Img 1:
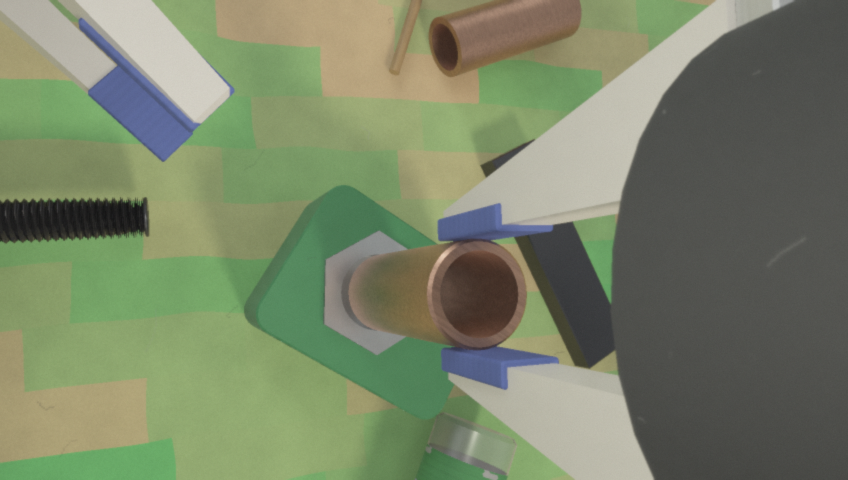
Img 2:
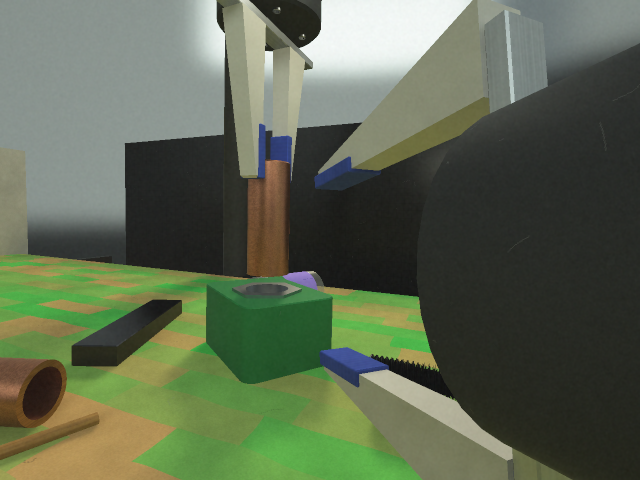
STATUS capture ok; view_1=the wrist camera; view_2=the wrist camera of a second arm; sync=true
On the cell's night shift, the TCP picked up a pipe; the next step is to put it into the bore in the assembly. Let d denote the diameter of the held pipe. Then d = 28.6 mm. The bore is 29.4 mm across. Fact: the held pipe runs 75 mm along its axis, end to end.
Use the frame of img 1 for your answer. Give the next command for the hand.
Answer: It's lined up and straight, so push it straight in.
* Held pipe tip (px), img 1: (386, 292)
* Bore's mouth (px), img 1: (378, 292)
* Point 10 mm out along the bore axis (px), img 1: (386, 292)
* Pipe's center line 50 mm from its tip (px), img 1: (440, 293)
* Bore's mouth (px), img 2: (267, 288)
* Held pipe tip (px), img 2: (267, 273)
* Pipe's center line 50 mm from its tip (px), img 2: (268, 200)
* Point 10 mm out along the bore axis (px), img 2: (267, 274)
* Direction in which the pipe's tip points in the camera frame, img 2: [-0.02, 1.00, 0.06]
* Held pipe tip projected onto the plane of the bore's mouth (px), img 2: (267, 288)
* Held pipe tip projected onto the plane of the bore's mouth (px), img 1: (377, 292)
